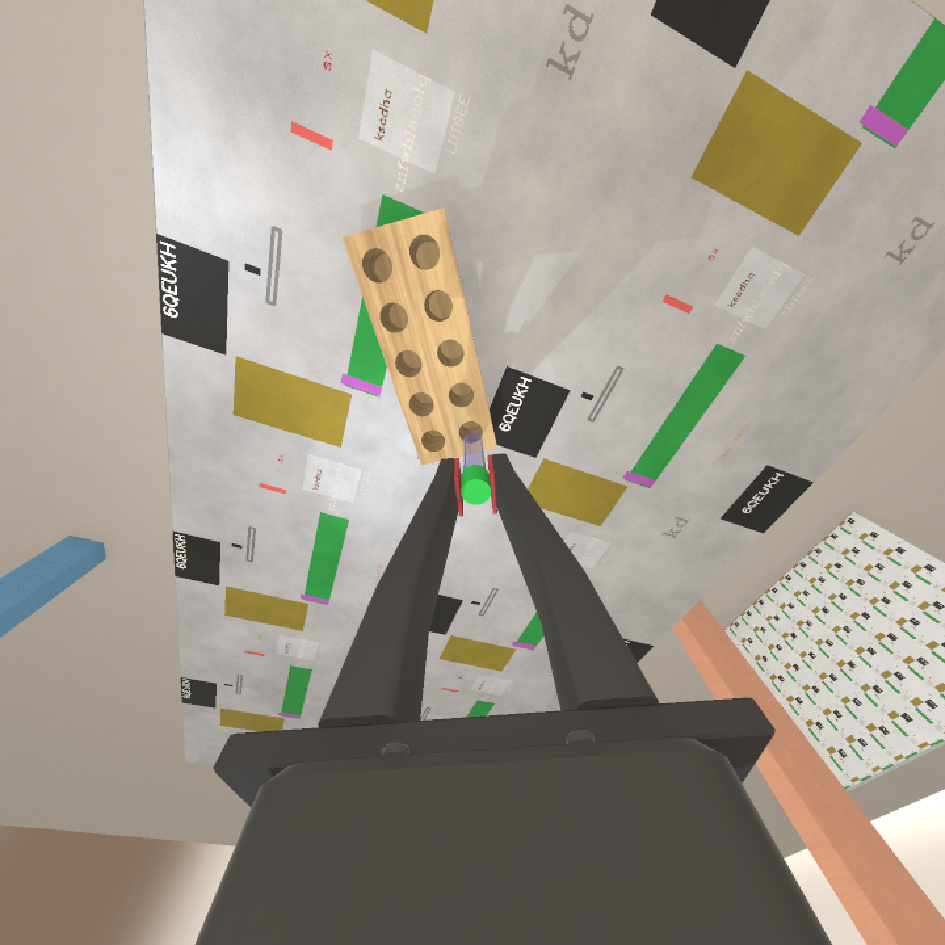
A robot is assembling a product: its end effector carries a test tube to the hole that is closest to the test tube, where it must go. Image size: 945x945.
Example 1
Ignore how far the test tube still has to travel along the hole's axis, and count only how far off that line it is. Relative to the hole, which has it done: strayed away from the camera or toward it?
away
